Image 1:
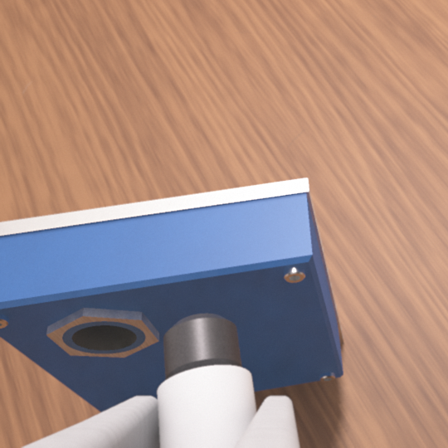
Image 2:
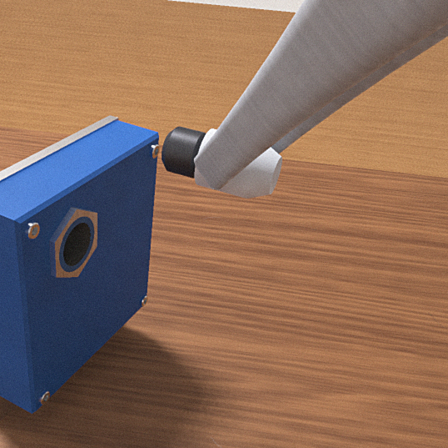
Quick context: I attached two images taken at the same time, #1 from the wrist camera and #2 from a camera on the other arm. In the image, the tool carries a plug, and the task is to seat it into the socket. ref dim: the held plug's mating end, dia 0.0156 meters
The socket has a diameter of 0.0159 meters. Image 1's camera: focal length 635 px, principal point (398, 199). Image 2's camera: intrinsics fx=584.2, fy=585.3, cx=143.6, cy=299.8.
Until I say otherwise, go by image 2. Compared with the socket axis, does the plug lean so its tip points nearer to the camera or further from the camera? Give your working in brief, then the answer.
If it were straight, the plug would be seen about 65° from end-on
It's seen about 70° from end-on
Its rear end leans 70 - 65 = 5° further from the camera, so its tip points nearer to the camera
Final answer: nearer

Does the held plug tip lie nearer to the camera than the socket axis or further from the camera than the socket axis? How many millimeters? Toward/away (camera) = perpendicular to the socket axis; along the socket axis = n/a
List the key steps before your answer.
Image 2: tip at (167, 147), socket at (77, 244)
Image 1: tip at (199, 325), socket at (104, 338)
Let g be the gap along the axis, d the offset away from image 2's camera, and s the offset downward in image 2
s ≈ -41.6 mm
In image 2 it looks 16.8 mm out along the axis: 0.86 g + 0.5 d + 0.06 s = 16.8
In image 1 it looks 19.0 mm across the axis (right is positive): 0.99 d - 0.15 s = 19.0
Solving: g = 14.9 mm, d = 12.9 mm
Final answer: further, 12.9 mm

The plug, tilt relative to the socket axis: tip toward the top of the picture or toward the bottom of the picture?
down
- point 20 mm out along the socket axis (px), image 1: (96, 412)
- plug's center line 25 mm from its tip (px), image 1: (210, 437)
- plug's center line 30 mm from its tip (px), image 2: (250, 169)
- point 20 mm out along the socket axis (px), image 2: (125, 264)
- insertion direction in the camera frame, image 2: [-0.85, -0.36, 0.38]
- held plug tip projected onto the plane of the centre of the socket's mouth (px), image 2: (132, 136)
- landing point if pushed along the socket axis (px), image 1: (200, 267)

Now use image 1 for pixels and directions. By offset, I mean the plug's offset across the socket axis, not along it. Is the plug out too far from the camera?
No

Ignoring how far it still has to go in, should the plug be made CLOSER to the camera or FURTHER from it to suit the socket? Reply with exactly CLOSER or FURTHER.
FURTHER
